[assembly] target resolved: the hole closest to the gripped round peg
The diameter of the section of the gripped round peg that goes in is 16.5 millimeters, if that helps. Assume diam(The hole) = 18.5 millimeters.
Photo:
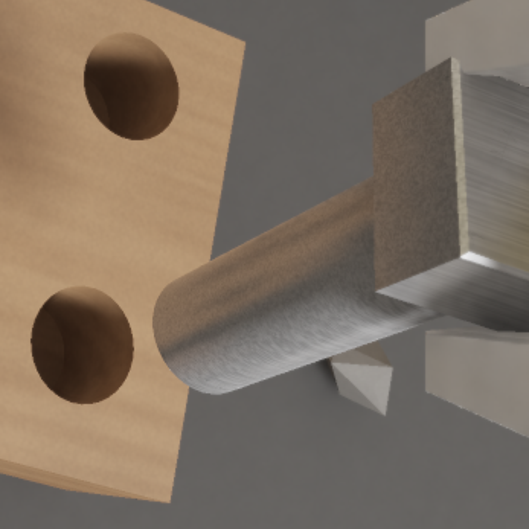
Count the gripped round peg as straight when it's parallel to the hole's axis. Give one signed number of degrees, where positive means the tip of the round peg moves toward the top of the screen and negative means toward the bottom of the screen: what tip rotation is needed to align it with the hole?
11
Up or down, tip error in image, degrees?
Down 11°
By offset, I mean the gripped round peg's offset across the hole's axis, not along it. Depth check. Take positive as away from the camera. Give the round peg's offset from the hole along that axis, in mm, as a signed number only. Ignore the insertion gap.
+2
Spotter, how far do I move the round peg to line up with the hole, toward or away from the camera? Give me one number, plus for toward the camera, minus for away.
+2 mm
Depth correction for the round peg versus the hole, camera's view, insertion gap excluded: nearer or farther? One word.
nearer
